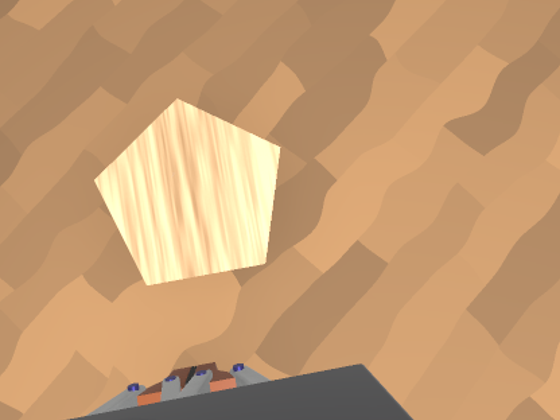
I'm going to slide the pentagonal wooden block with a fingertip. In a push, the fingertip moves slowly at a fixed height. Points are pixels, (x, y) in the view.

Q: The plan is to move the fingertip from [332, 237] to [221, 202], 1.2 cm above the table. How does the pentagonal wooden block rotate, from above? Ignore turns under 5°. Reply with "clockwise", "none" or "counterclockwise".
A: none
